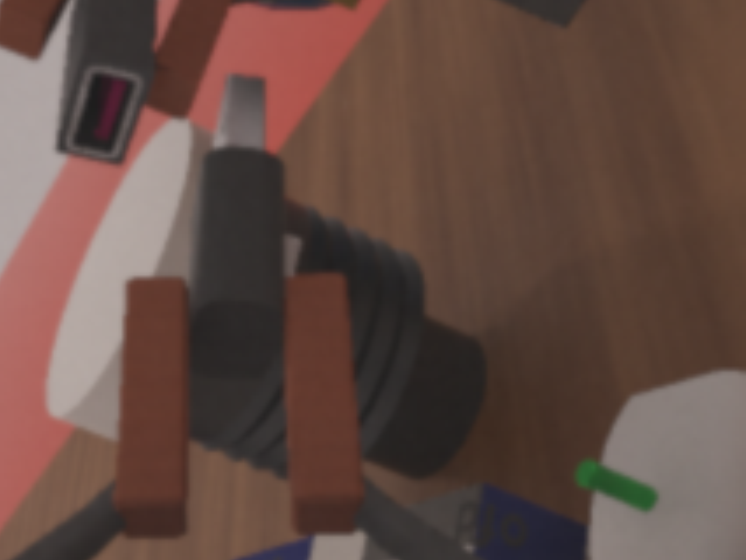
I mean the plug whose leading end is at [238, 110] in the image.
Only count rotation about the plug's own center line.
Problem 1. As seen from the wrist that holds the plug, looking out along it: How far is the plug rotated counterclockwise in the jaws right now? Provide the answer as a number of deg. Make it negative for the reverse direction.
-8
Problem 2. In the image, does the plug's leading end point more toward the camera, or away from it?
Away
